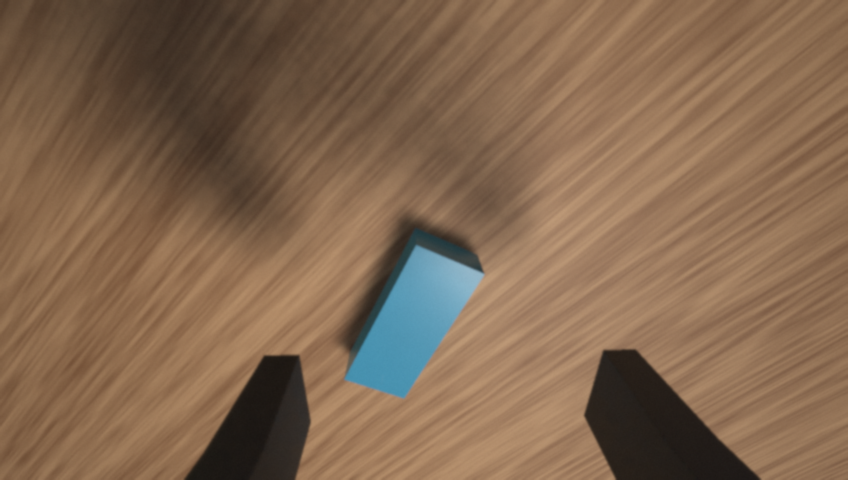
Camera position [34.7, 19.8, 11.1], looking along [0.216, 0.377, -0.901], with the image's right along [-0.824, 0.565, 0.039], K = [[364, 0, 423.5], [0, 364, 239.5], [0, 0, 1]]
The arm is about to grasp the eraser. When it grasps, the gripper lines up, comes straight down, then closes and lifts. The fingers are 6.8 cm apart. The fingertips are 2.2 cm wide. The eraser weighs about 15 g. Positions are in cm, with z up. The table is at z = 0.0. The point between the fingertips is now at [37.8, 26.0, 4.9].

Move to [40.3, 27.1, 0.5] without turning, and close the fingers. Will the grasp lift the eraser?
Yes.

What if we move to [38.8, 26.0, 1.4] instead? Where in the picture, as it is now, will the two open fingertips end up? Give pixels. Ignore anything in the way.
[309, 317] and [516, 314]

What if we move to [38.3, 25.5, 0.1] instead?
[320, 278] and [513, 277]

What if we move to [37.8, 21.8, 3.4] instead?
[193, 230] and [493, 229]

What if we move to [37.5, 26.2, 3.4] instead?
[335, 347] and [584, 343]

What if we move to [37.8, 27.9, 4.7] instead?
[360, 429] and [618, 422]

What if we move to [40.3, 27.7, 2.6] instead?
[302, 399] and [512, 394]

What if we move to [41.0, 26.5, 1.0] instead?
[276, 349] and [468, 346]
